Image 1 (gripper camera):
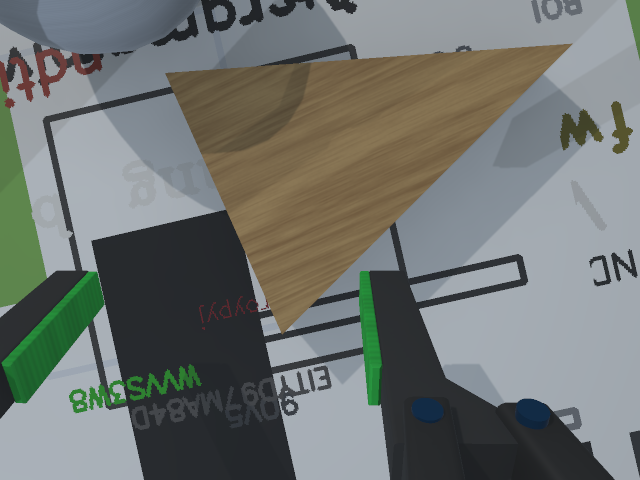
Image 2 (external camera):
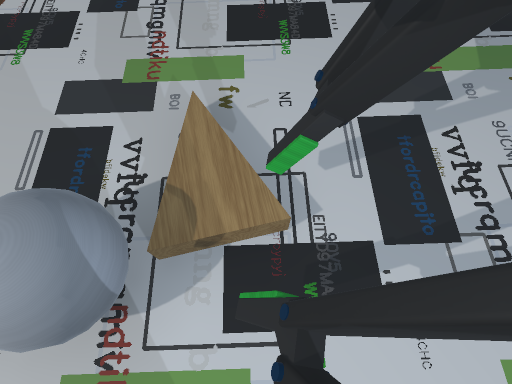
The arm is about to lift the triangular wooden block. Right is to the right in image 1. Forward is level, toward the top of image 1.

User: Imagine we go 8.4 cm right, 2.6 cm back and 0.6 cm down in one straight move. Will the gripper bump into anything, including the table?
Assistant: No
